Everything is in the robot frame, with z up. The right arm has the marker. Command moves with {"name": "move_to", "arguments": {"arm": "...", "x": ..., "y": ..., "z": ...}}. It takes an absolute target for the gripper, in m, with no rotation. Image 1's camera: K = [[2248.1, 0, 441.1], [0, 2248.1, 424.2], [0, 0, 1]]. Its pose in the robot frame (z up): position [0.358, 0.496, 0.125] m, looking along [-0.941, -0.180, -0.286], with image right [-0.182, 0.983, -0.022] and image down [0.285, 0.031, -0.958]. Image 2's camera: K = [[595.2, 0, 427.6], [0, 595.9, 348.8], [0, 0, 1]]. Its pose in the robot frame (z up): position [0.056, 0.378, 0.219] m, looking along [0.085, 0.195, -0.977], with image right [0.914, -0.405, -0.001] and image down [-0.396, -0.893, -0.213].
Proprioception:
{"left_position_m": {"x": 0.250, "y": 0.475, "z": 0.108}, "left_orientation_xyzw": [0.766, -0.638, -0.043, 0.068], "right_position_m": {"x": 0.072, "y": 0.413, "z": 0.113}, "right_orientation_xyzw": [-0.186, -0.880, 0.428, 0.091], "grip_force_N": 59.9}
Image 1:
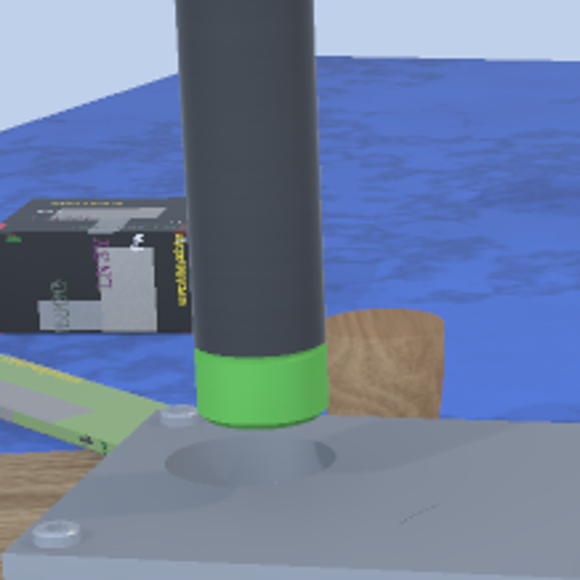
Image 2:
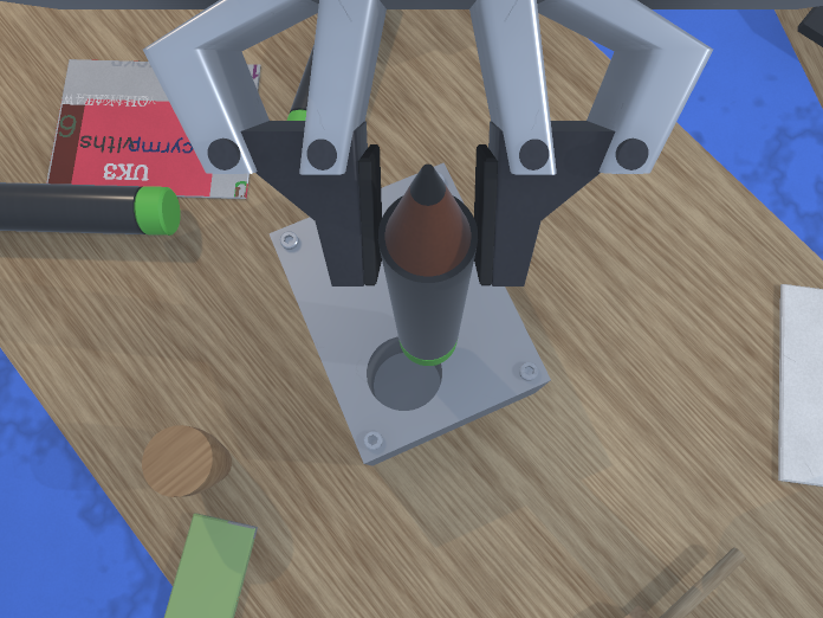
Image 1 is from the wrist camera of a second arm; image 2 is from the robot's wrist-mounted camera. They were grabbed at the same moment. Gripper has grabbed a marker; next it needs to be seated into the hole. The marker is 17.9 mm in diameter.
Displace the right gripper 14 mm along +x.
{"name": "move_to", "arguments": {"arm": "right", "x": 0.086, "y": 0.413, "z": 0.113}}

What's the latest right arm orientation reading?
[-0.186, -0.880, 0.428, 0.091]
